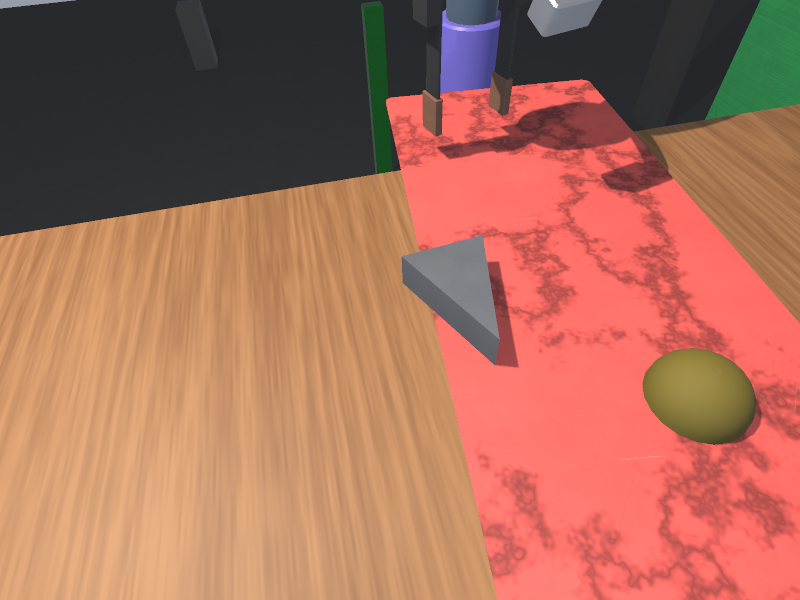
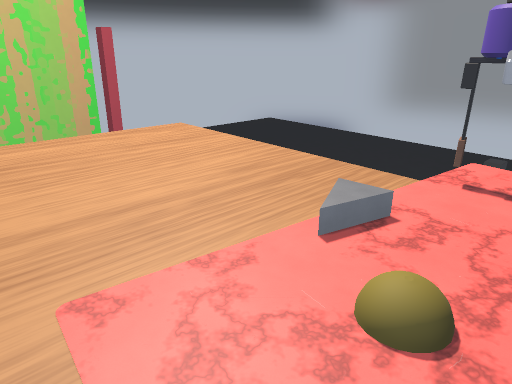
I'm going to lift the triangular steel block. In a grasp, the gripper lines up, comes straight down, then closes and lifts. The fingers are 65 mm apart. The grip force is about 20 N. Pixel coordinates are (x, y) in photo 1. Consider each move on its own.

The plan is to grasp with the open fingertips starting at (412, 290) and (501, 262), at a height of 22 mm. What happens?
It's held firmly, and lifts cleanly.

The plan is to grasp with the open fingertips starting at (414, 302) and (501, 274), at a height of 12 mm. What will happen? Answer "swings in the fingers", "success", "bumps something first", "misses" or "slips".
success

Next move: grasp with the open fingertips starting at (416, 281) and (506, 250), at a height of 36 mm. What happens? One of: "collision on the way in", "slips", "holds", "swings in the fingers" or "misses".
misses

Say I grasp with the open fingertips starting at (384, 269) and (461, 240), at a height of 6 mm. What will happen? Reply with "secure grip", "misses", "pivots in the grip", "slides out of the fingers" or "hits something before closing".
misses

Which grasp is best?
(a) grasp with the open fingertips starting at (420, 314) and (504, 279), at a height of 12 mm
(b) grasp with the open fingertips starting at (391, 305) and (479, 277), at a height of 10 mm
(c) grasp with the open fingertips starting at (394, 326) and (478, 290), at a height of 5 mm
(a)

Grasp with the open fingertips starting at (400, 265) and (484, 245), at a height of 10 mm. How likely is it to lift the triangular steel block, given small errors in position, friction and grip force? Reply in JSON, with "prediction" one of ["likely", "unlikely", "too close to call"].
{"prediction": "too close to call"}
